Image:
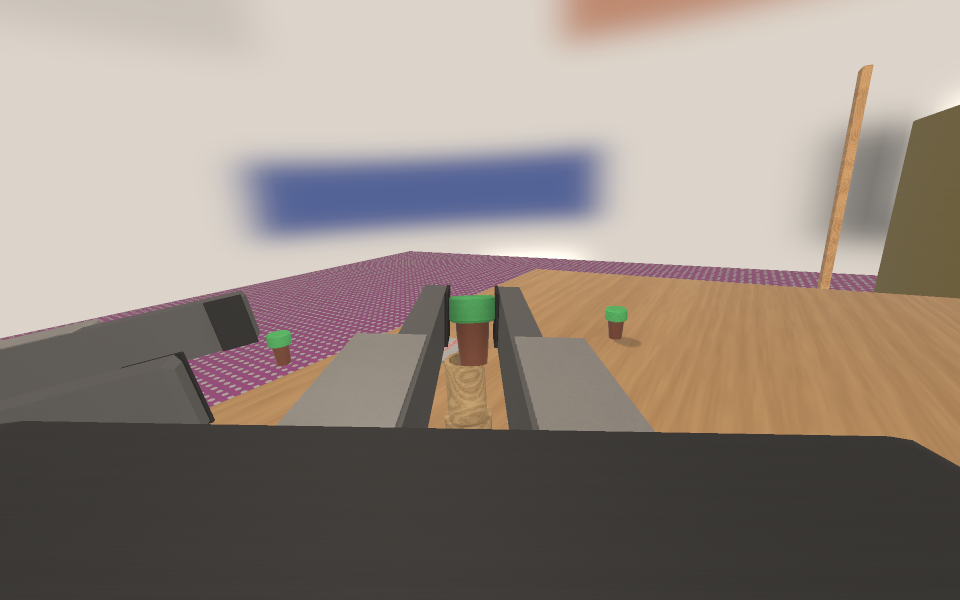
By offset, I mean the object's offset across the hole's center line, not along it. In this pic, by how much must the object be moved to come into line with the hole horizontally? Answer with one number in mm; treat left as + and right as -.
+4 mm
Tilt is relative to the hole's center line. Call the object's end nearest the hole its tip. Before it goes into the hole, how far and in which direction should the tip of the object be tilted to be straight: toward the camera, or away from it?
13.1° away from the camera
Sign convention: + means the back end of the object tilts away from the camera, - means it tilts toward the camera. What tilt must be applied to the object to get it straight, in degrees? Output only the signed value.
-13.1
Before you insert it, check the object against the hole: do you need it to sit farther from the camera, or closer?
Farther
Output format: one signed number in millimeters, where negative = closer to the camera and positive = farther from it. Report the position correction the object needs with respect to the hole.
14
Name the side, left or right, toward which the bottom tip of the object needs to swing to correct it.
right
